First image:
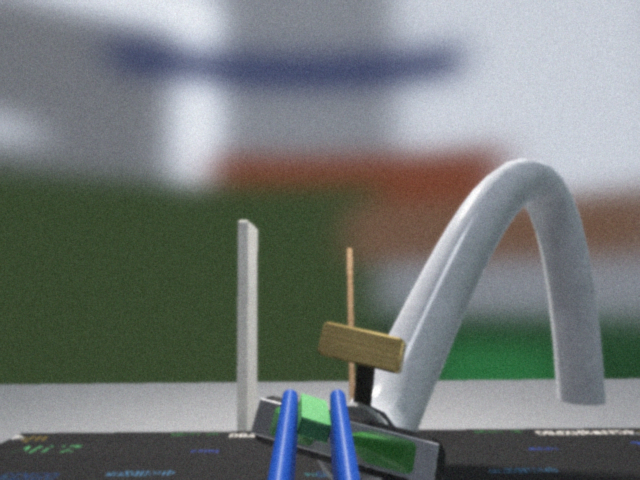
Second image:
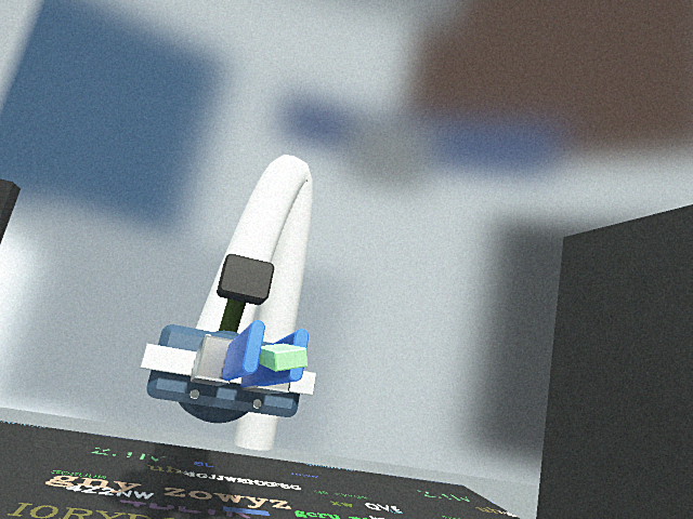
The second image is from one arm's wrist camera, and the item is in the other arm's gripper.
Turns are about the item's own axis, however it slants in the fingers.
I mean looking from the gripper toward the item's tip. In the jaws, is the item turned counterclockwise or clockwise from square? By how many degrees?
clockwise, 17°
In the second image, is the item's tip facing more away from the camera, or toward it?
toward
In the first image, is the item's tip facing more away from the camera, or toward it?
away
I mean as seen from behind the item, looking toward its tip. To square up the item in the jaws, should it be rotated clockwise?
no
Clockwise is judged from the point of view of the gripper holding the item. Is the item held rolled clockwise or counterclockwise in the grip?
clockwise
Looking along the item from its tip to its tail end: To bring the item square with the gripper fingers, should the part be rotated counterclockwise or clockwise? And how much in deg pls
clockwise, 17°
